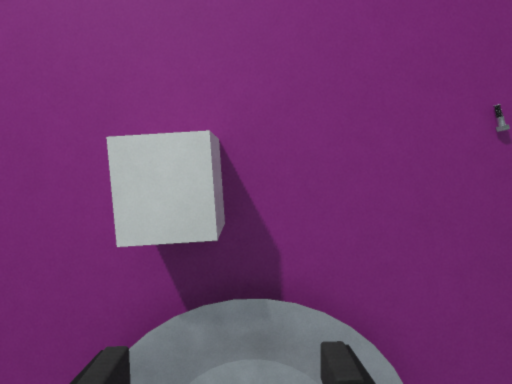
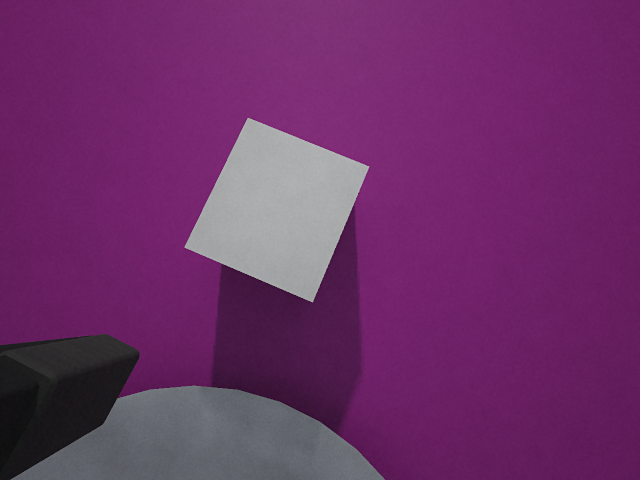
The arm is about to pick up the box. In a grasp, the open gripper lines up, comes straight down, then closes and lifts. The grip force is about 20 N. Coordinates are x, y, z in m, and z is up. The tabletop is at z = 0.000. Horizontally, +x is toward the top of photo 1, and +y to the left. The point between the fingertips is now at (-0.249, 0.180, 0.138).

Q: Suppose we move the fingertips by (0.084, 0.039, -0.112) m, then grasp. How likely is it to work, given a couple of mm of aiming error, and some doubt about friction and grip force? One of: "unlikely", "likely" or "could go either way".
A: could go either way
